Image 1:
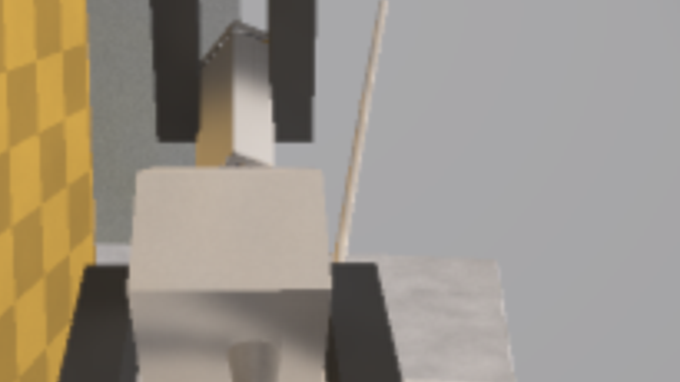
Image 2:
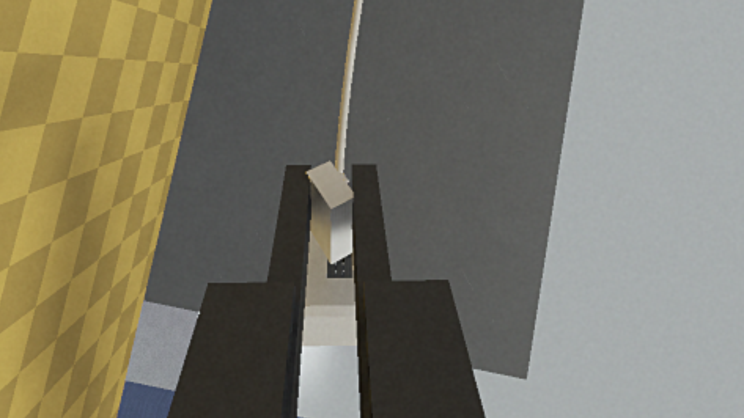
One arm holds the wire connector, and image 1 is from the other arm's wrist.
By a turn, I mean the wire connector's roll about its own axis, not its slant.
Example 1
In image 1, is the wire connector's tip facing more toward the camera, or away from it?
Toward
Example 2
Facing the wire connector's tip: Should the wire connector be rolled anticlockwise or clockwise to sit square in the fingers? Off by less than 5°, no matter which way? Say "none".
Anticlockwise
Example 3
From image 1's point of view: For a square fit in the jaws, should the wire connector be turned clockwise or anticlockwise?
Anticlockwise
